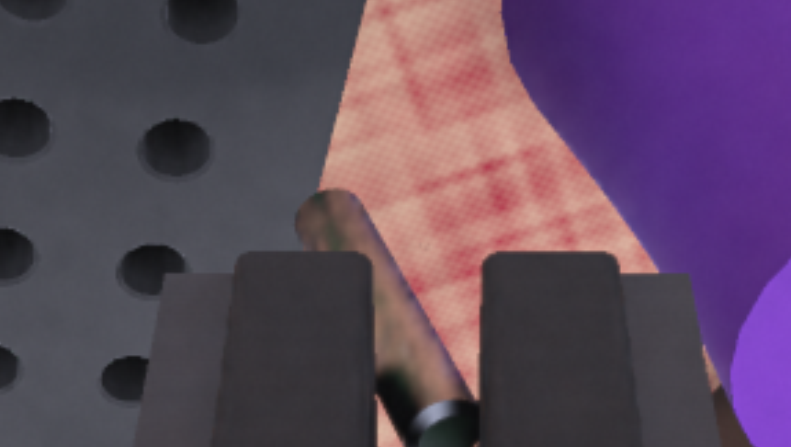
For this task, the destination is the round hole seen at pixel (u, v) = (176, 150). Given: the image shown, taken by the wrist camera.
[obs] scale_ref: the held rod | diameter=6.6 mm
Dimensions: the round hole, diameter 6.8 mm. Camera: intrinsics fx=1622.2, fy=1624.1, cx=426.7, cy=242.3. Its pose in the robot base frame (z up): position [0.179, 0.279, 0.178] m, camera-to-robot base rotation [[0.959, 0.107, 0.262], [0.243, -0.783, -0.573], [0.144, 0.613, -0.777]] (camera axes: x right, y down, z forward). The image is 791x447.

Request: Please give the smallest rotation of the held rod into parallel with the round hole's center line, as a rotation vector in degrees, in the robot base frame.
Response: [6, -10, 0]

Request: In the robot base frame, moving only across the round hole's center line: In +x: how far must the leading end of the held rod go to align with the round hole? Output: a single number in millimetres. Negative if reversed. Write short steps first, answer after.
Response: Move right ≈ -13.4 mm, along [0.97, 0.26, 0.00]
Move away from the camera ≈ 3.1 mm, along [0.26, -0.97, 0.00]
x: -13.4 × 0.97 + 3.1 × 0.26 = -12.2 mm
=> -12.2

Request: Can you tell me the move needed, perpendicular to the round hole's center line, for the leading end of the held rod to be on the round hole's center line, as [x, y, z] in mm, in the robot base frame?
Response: [-12.1, -6.5, 0.0]

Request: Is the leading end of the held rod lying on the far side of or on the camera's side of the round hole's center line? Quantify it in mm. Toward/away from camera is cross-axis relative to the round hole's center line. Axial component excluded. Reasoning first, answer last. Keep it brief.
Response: Tip at (326, 214), round hole at (176, 150)
Gap along the axis ≈ 16.8 mm
Pushed straight in, it lands at (310, 112)
Its miss has a component of 26.4 px towards the camera
Scale that way ≈ 8.46 px/mm
Offset = 26.4 / 8.46 = 3.1 mm
=> 3.1 mm to the camera's side

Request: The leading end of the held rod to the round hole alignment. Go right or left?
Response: Left

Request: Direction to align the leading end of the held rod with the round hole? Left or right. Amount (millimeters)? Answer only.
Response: 13.4 mm left

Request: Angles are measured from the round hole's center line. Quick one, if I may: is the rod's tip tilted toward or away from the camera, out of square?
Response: Away

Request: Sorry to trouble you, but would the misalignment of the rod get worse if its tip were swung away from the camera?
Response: Yes
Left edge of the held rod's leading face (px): (300, 220)
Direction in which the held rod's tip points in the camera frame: [-0.33, -0.54, 0.77]
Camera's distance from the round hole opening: 16.2 cm
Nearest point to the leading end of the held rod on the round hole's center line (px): (180, 256)
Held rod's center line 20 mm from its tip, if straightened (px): (350, 363)
